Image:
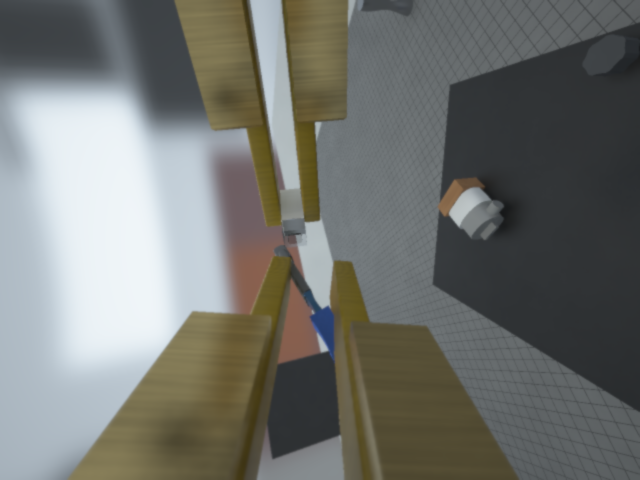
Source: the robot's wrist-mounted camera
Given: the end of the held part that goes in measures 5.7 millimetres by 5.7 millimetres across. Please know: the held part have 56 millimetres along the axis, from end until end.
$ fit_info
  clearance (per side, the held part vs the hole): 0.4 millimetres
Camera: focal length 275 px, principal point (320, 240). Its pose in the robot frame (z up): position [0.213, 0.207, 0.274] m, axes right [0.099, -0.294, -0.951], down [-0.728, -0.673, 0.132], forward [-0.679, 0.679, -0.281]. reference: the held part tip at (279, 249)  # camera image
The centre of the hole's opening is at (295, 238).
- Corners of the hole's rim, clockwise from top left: (287, 234), (301, 232), (302, 242), (288, 244)
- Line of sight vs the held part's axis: 45°
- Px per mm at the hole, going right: 2.2
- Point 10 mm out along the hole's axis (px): (296, 254)
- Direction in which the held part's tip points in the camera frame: [-0.47, -0.58, 0.67]
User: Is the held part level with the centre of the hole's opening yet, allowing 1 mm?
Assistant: Yes
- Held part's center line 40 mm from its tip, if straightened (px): (281, 329)
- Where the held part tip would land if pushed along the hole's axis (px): (279, 247)
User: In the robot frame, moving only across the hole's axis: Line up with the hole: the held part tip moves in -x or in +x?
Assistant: +x
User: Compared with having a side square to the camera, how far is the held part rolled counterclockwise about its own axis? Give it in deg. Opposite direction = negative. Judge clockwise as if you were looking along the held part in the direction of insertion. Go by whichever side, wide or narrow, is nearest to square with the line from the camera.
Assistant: -6
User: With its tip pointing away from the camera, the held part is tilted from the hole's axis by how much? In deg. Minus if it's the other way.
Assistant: +4
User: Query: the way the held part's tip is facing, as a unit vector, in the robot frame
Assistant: [-0.08, 0.98, 0.18]
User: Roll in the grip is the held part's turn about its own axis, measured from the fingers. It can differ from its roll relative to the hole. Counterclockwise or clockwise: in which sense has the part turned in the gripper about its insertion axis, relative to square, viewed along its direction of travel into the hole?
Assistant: Counterclockwise
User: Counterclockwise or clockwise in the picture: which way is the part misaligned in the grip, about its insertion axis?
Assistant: counterclockwise
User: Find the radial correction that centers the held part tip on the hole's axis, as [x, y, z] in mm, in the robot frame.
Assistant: [5.6, -1.2, -7.0]
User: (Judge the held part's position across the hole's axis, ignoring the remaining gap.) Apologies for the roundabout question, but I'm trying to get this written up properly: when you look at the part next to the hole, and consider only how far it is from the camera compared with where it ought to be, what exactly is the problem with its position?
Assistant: It's too far from the camera
